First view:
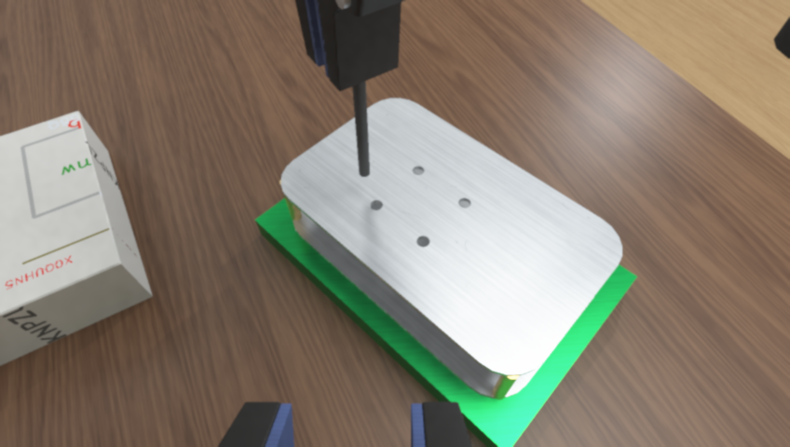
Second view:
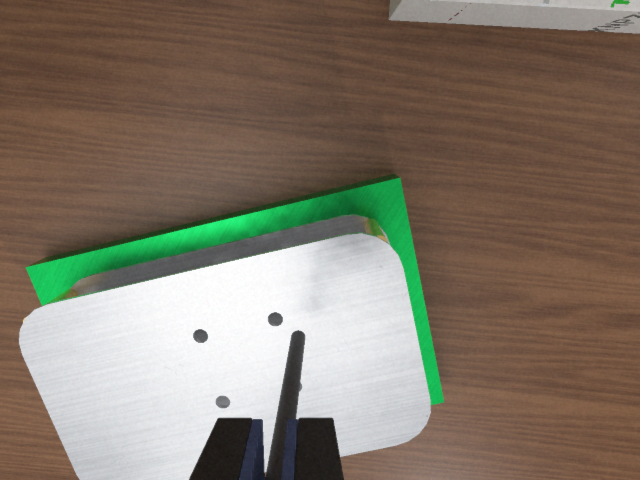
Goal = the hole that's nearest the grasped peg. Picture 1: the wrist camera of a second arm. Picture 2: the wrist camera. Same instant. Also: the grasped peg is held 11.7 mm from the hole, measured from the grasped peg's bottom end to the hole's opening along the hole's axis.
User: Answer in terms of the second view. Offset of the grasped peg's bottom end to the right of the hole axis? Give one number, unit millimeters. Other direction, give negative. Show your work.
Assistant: Tip at [298, 336], hole at [275, 319]
Gap along the axis ≈ 11.7 mm
Pushed straight in, it lands at [300, 319]
Its miss has a component of 24.5 px right
Scale that way ≈ 3.12 px/mm
Offset = 24.5 / 3.12 = 7.9 mm
=> 7.9

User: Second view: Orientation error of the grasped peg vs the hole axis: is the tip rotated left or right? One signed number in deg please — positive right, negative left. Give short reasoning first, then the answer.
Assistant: Tip at [298, 336]
50 mm back along its center line: [279, 460]
If it were straight, that would be at [286, 457]
The difference has a component of 5.9 px left
At about 5.28 px/mm, that's 5.9 / 5.28 = 1.1 mm
Its back end leans asin(1.1 / 50) = 1° that way, so its tip points right
=> 1

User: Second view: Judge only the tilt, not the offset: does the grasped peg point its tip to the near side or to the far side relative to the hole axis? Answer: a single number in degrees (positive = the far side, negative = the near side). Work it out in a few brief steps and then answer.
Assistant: If it were straight, the grasped peg would be seen about 27° from end-on
It's seen about 28° from end-on
Its back end leans 28 - 27 = 1° to the far side, so its tip points to the near side
=> -1

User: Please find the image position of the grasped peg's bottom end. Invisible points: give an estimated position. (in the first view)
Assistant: [364, 173]

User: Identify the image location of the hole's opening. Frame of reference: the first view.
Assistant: [376, 205]

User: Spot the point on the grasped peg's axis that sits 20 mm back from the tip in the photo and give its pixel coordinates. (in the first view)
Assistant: [362, 137]

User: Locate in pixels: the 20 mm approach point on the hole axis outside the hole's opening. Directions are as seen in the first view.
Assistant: [374, 172]

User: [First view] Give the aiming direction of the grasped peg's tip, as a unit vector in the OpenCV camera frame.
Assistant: [-0.02, 0.57, 0.82]

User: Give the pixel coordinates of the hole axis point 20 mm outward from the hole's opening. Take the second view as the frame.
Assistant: [268, 349]

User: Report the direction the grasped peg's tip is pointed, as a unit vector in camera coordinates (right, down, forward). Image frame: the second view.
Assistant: [0.02, -0.27, 0.96]

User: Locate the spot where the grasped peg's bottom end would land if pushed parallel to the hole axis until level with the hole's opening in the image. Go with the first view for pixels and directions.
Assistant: [366, 192]
